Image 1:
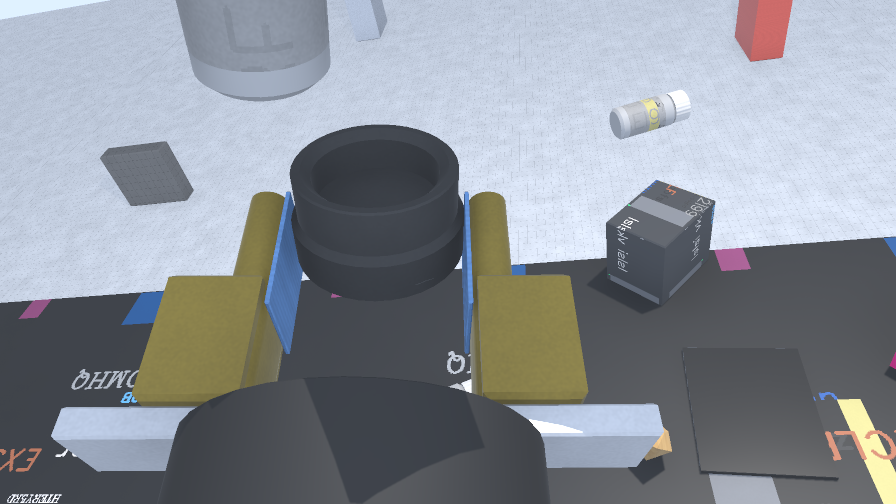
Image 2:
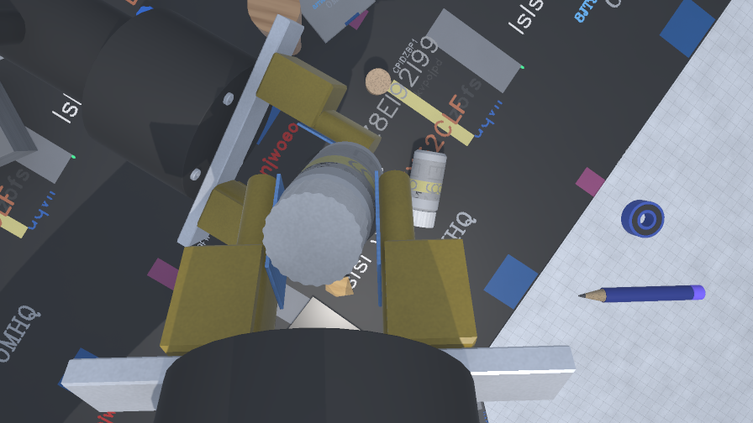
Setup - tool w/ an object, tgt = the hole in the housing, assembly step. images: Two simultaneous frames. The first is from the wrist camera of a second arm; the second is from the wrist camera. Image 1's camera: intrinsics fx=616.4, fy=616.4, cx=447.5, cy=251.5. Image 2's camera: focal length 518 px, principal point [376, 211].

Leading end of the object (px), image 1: [264, 72]
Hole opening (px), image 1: [375, 164]
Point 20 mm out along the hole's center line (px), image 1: [368, 77]
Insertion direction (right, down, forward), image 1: [-0.01, 0.77, 0.64]
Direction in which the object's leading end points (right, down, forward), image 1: [-0.07, 0.71, 0.70]
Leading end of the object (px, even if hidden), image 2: [347, 176]
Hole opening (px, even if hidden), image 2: [335, 208]
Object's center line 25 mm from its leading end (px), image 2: [334, 199]
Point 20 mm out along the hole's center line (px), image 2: [331, 226]
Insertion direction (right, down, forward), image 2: [0.00, -0.31, 0.95]
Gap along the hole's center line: 22 mm
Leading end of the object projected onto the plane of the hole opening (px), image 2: [350, 162]
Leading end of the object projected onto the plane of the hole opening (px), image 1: [283, 172]
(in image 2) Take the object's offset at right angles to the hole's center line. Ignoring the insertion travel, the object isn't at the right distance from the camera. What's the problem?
It's too close to the camera.
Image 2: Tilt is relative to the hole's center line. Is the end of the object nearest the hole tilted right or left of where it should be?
right
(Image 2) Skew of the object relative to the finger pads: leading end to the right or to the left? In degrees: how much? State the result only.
Right, 5.5°
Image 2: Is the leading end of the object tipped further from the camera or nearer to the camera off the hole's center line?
Nearer
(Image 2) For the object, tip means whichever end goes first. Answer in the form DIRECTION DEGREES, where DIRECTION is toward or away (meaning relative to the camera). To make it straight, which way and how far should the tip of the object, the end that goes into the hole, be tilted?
away 2.1
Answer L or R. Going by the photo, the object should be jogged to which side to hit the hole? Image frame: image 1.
R
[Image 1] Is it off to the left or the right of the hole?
left
